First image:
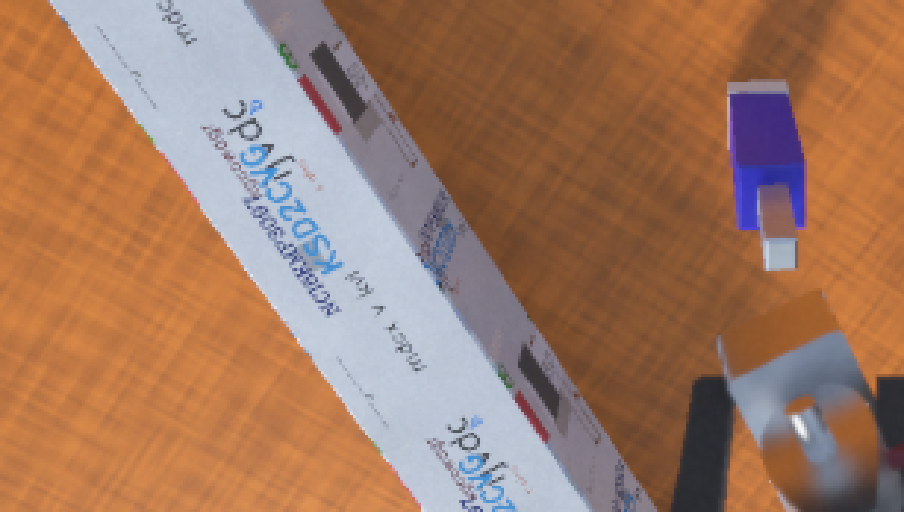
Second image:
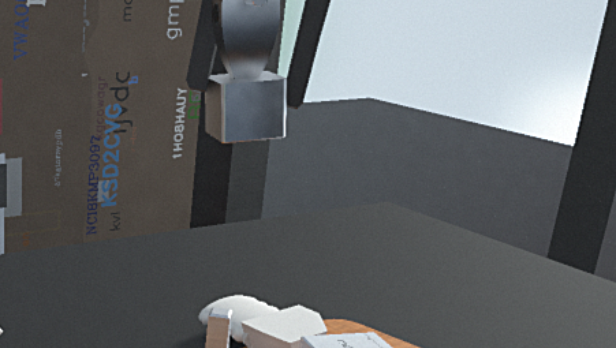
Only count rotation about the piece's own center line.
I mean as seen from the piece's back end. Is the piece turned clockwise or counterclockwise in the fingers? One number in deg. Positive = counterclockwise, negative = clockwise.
23
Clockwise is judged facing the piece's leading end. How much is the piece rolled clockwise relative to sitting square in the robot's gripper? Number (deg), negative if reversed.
23
